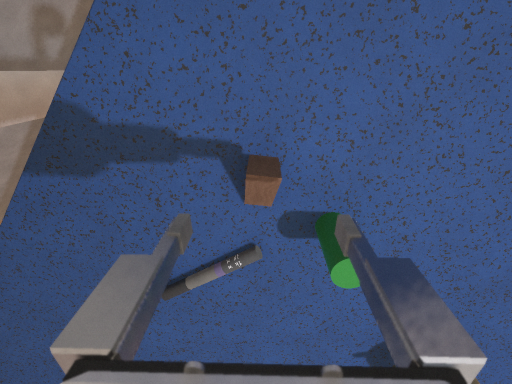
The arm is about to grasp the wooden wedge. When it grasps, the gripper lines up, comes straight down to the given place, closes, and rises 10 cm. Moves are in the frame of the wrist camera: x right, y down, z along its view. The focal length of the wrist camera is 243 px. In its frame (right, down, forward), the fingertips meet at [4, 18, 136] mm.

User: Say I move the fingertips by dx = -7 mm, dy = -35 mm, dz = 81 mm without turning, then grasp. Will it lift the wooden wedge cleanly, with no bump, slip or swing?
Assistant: Yes.
